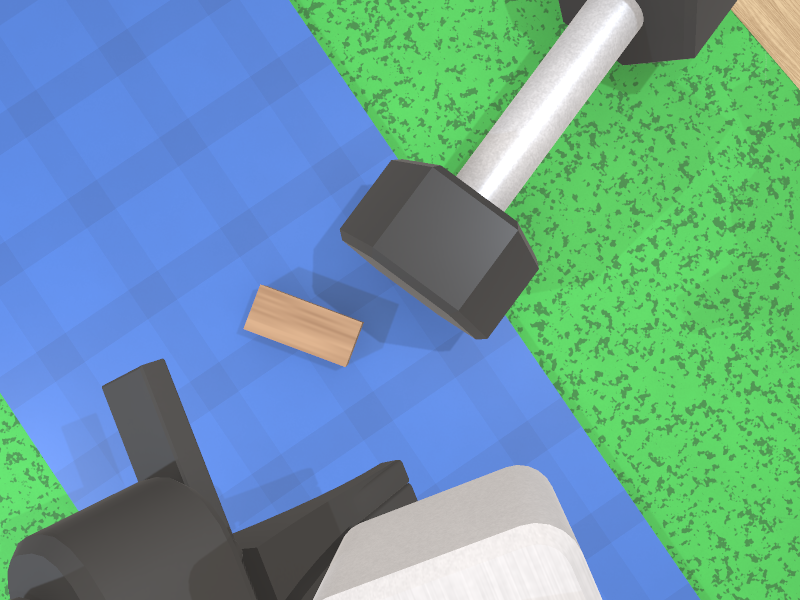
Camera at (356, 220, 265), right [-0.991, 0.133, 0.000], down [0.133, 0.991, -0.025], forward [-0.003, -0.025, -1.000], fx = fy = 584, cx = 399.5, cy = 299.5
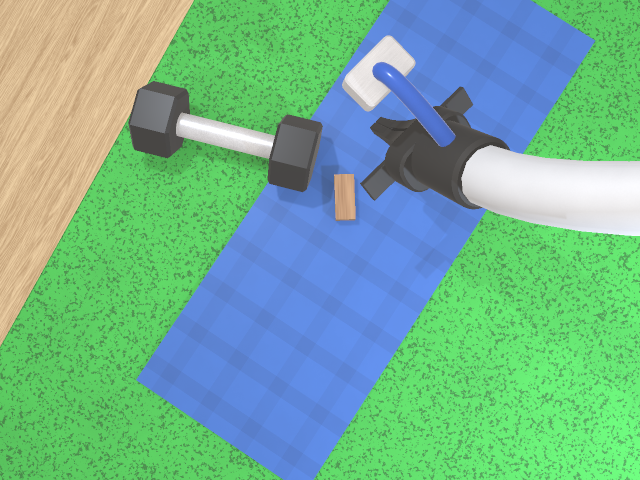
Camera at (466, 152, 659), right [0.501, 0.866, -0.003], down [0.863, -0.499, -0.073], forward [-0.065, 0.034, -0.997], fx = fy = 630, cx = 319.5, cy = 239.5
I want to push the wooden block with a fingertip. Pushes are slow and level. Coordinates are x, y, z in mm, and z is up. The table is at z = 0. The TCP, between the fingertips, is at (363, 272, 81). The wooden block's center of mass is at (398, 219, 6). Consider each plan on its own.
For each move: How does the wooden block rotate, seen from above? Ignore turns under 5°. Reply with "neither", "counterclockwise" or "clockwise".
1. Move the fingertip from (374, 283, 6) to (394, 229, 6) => counterclockwise
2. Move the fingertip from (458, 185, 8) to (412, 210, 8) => neither
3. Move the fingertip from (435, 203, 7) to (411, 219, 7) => counterclockwise
